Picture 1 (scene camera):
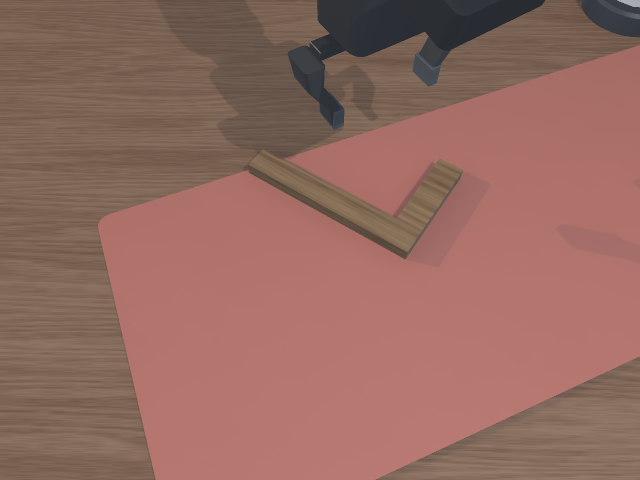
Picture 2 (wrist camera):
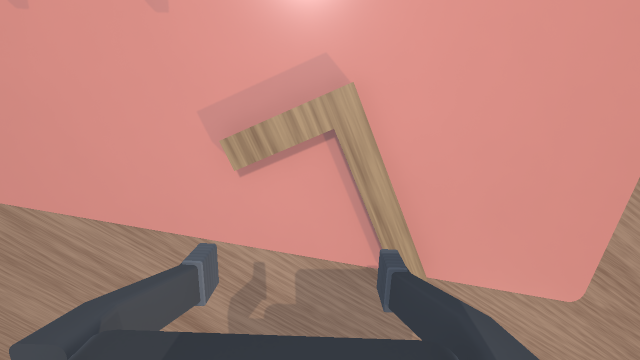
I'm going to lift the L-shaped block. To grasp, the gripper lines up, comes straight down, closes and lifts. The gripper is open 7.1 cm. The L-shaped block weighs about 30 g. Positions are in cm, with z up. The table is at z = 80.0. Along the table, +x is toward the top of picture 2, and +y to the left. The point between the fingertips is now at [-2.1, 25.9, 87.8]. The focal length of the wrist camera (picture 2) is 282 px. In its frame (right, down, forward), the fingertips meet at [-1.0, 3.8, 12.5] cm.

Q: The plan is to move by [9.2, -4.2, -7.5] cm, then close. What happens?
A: A finger catches its edge, and pushes it aside.
